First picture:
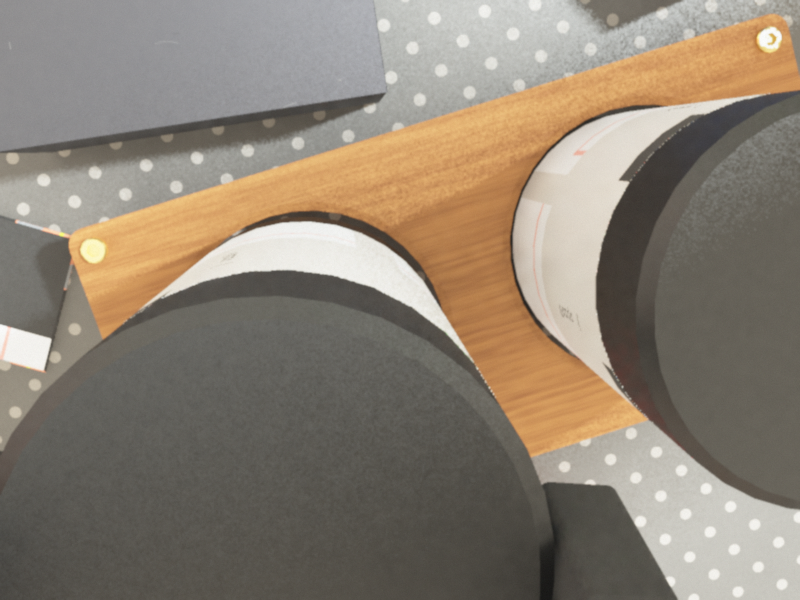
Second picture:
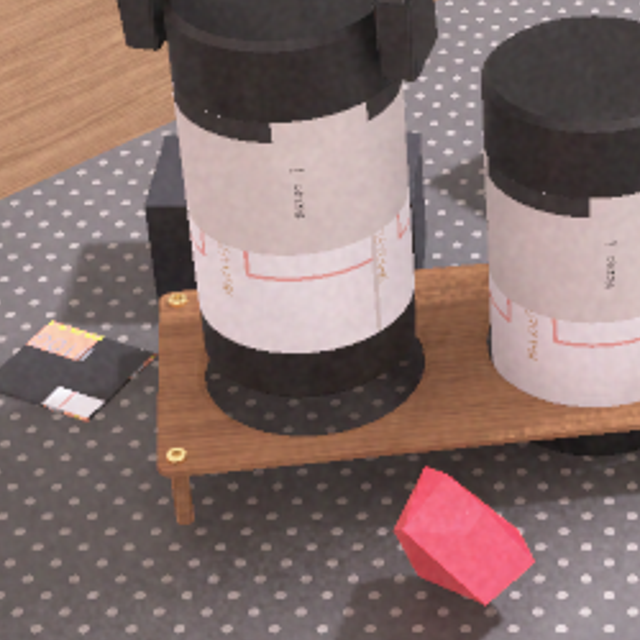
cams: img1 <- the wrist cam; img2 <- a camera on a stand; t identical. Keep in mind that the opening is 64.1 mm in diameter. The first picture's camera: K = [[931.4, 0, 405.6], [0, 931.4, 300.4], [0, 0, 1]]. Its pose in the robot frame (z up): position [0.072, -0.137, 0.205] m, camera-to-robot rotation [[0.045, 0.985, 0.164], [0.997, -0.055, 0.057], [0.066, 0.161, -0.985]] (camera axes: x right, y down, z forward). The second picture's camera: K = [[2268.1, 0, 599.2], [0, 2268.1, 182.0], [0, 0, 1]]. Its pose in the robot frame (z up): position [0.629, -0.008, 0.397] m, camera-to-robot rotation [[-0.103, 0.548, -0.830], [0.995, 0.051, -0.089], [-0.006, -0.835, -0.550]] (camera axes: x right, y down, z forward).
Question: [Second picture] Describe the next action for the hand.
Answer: Shift the held can 1 mm closer to the camera. Then slide it straight in.
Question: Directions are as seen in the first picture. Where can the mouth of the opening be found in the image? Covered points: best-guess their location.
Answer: (311, 347)
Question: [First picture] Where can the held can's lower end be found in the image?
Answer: (307, 352)
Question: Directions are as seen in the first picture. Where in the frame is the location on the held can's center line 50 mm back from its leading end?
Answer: (297, 415)
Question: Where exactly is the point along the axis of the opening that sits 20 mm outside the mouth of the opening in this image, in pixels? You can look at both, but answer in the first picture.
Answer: (308, 366)
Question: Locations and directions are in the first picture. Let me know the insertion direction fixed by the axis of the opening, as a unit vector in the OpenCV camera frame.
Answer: [-0.07, -0.16, 0.98]
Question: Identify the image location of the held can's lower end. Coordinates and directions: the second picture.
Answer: (311, 335)
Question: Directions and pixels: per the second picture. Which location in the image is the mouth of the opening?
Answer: (315, 363)
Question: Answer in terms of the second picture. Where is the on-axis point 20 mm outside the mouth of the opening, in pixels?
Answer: (310, 308)
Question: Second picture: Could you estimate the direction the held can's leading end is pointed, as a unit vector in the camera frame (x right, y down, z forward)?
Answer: [0.00, 0.83, 0.55]
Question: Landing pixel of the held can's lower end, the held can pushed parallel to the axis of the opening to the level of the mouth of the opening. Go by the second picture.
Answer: (313, 361)
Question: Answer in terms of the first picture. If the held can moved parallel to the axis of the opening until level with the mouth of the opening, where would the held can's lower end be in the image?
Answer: (308, 343)
